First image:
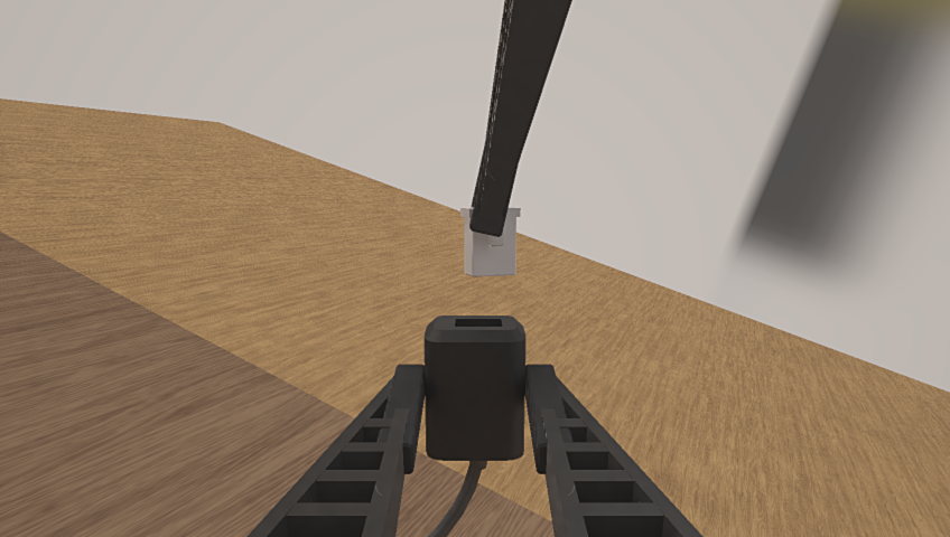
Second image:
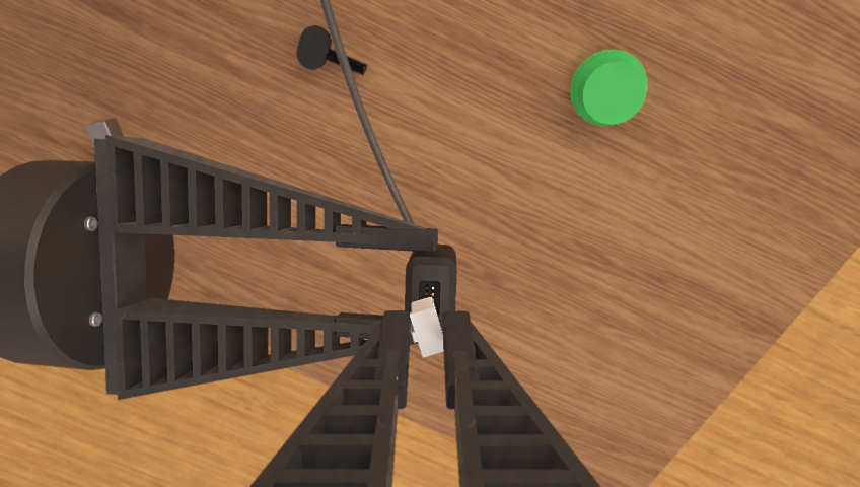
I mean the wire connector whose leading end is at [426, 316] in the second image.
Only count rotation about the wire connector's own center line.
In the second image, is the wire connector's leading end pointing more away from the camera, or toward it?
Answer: Away
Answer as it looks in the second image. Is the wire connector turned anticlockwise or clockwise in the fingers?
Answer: Anticlockwise
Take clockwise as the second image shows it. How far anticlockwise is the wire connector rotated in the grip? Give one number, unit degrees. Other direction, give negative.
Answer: 17
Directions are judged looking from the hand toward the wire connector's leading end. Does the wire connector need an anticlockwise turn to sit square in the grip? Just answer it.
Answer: No
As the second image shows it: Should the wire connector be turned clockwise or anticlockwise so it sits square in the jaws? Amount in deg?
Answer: Clockwise, 17 deg
